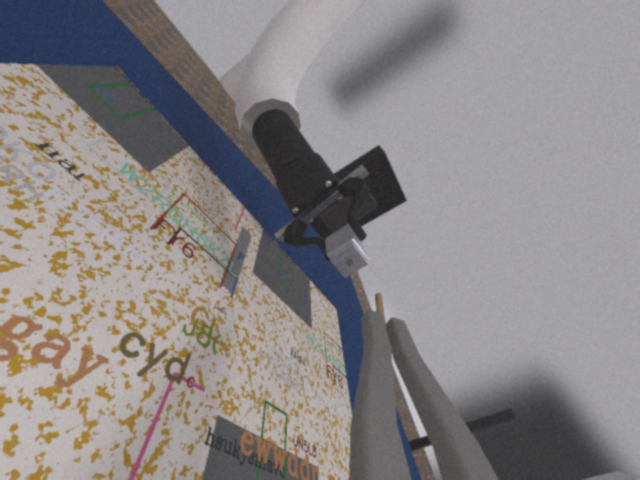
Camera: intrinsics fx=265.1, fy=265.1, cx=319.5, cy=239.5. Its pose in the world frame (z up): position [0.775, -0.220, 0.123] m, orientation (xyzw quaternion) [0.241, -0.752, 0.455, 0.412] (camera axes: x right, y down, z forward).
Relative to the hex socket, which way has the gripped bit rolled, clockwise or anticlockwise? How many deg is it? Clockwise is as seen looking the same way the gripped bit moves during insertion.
Can't tell exactly from this view: somewhere between 4° clockwise and 34° anticlockwise. I'd look again from closer, or from another side.

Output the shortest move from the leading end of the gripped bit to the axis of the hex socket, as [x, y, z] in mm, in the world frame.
[26.6, 0.1, -6.0]

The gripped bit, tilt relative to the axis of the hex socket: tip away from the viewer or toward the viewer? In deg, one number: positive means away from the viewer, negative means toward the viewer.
6

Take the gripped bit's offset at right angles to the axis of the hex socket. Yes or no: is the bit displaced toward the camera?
No

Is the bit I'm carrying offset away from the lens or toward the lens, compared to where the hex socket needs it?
It's offset away from the lens.

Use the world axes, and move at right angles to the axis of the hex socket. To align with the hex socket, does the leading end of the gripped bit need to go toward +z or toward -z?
-z

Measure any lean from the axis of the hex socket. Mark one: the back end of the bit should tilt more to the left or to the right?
right

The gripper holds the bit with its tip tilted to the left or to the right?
The tip is tilted to the right.

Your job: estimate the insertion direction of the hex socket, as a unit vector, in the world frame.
[0.00, -1.00, -0.01]

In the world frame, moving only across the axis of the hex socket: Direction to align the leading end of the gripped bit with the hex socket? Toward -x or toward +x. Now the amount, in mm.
27 mm +x

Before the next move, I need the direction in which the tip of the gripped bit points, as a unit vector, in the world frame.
[-0.13, -0.99, 0.08]

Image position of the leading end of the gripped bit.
[378, 295]

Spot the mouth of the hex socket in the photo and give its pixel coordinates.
[349, 262]

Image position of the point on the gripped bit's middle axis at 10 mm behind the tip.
[379, 304]

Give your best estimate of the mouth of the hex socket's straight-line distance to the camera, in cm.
18.4 cm

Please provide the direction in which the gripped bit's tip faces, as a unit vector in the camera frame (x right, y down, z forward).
[0.13, -0.41, 0.90]

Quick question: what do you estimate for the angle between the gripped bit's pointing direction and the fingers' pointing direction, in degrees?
9

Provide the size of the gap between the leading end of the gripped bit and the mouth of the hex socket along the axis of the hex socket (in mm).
12

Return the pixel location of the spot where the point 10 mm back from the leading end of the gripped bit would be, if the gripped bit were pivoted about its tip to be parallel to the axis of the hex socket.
[381, 305]

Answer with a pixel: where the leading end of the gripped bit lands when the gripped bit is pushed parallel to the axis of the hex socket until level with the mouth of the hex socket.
[374, 284]
